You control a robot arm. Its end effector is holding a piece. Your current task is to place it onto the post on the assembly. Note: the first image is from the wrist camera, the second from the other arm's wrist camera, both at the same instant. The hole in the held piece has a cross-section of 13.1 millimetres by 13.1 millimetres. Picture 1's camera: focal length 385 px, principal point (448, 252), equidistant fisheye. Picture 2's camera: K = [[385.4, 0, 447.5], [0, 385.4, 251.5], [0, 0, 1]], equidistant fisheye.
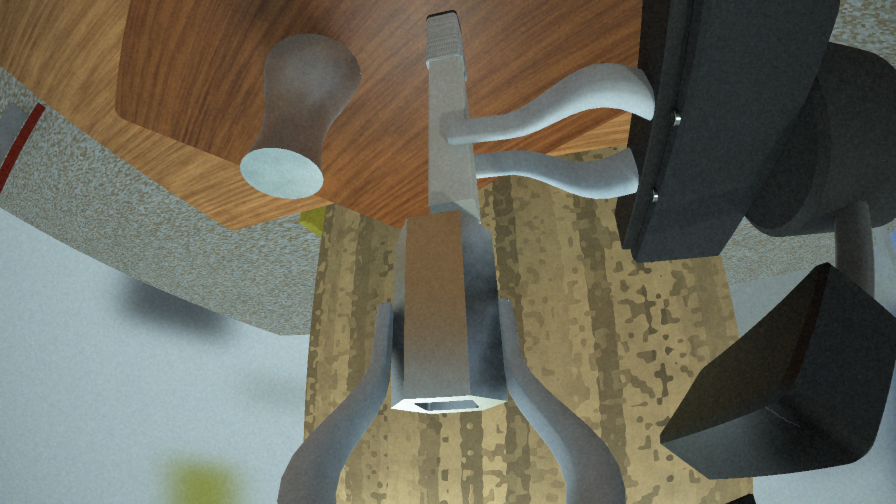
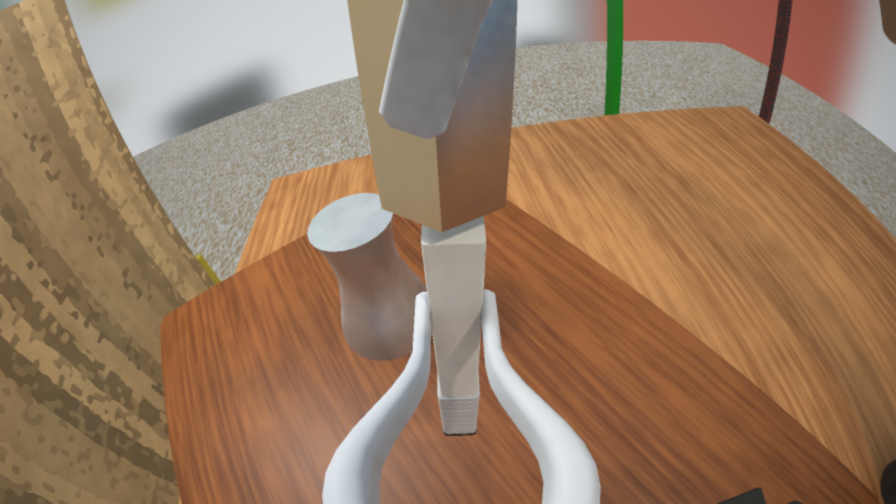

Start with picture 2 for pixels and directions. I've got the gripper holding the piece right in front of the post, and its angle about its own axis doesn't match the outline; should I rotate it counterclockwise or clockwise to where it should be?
Rotate it 2.2° counterclockwise.
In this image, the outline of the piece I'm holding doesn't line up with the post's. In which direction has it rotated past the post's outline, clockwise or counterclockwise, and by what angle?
Clockwise, 2.2°.
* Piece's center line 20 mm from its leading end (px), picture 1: (444, 304)
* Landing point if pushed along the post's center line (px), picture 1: (441, 221)
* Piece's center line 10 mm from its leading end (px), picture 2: (442, 144)
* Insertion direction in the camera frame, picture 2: [0.03, 0.69, 0.73]
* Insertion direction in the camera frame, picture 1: [-0.03, -0.85, 0.52]
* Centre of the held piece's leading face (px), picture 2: (444, 187)
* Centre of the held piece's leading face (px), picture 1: (442, 237)
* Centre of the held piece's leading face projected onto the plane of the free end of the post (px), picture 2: (445, 208)
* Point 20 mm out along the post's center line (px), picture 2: (449, 136)
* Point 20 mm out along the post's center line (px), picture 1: (459, 279)
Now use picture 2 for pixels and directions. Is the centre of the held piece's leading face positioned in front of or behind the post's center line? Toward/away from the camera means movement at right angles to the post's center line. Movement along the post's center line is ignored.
Behind
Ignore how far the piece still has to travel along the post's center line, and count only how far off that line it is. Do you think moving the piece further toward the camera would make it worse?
No
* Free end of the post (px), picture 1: (455, 215)
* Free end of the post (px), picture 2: (453, 222)
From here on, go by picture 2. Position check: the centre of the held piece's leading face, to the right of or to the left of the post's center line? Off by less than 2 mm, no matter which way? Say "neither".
neither
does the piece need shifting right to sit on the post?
yes
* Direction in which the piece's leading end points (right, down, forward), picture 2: [0.03, 0.69, 0.73]
